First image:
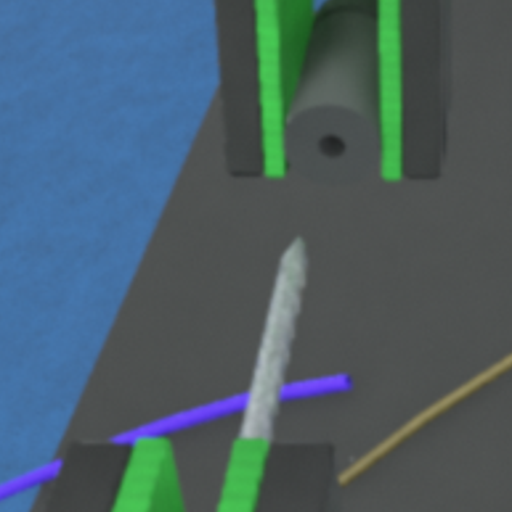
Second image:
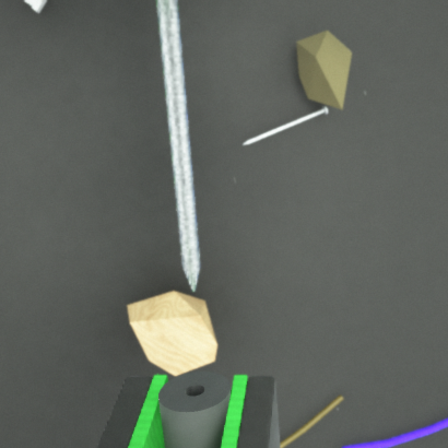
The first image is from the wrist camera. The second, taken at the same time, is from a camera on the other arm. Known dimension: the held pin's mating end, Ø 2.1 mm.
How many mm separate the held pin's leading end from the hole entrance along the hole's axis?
13.7 mm

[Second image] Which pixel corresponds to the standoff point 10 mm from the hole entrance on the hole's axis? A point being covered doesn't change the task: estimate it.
(187, 319)

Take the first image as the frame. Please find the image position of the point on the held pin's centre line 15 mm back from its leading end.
(271, 365)

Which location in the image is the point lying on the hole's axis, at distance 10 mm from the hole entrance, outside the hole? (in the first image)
(318, 211)

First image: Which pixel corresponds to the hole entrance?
(331, 146)

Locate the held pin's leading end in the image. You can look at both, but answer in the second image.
(193, 291)

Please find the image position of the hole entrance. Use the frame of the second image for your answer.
(195, 390)

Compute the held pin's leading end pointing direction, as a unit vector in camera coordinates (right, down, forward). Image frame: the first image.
[-0.01, -0.59, 0.81]

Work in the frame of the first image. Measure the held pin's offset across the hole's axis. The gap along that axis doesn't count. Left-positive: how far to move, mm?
-1.0 mm

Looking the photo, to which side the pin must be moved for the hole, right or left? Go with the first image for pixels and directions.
Right

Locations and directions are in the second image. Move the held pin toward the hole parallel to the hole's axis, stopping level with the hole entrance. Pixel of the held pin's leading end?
(203, 390)

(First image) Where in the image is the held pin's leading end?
(299, 238)

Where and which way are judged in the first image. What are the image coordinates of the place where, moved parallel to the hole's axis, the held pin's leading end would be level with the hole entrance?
(320, 146)
